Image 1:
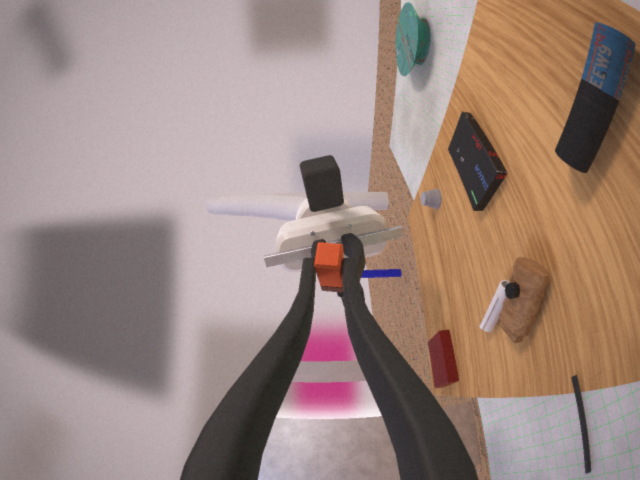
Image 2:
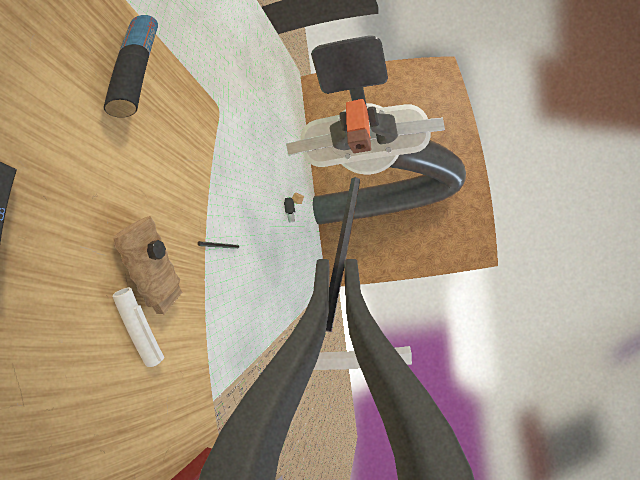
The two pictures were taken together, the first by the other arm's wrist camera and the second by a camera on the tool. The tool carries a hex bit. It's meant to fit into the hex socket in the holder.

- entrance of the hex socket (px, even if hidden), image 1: (333, 281)
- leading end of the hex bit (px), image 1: (340, 293)
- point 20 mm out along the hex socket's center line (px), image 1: (336, 296)
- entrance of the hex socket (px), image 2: (359, 147)
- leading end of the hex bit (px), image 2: (355, 179)
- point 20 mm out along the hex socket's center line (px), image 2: (362, 190)
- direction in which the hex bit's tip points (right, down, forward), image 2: [0.20, -0.88, 0.43]
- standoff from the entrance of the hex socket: 15 mm
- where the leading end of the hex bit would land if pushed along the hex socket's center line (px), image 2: (354, 148)
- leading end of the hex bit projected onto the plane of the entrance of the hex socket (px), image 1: (339, 281)
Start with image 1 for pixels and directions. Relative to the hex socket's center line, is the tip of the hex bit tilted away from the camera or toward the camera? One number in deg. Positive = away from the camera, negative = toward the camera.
-13
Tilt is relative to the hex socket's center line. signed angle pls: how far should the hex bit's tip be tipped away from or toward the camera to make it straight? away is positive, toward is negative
+13°
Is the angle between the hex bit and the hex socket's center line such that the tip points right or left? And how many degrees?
left, 10 degrees
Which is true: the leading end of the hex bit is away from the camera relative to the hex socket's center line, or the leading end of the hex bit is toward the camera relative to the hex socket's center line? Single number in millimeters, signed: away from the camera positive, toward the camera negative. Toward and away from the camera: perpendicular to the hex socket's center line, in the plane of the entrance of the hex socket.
-1
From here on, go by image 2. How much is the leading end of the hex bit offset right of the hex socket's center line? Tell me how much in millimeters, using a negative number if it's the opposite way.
-2
